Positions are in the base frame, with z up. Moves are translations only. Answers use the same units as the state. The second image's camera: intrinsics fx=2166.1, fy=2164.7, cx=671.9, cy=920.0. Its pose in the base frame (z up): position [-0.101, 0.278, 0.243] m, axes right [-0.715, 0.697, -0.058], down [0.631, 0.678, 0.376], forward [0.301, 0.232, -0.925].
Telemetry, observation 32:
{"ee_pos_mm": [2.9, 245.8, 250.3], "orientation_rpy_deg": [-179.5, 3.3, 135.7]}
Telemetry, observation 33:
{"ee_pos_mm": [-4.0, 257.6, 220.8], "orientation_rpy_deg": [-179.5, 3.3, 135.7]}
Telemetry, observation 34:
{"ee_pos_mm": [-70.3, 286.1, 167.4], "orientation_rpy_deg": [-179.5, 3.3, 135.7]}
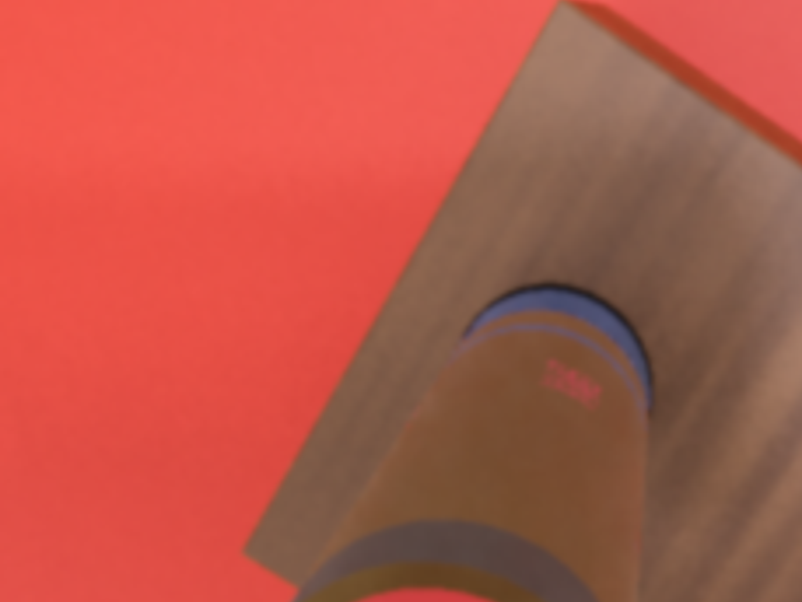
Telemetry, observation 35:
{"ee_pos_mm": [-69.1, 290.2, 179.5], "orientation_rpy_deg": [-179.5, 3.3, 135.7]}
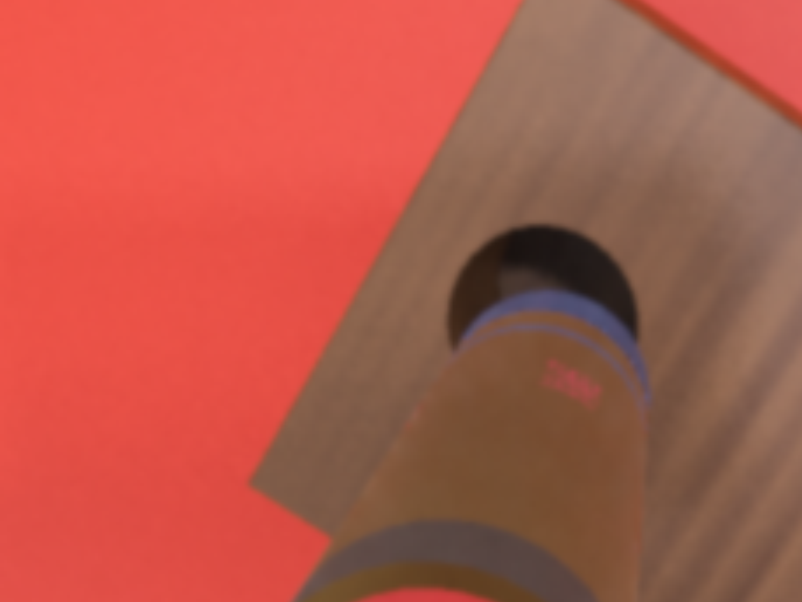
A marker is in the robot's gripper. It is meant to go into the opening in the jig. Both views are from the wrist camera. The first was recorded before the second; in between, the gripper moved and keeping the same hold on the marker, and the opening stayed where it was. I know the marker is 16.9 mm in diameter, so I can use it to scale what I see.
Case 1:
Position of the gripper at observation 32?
[2.9, 245.8, 250.3]
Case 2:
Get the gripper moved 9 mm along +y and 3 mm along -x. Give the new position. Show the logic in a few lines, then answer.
Now at [-69.1, 290.2, 179.5]
Move by [-3.0, 9.0, 0.0]
x: -69.1 - 3.0 = -72.1
y: 290.2 + 9.0 = 299.2
z: 179.5 + 0.0 = 179.5
=> [-72.1, 299.2, 179.5]
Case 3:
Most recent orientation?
[-179.5, 3.3, 135.7]
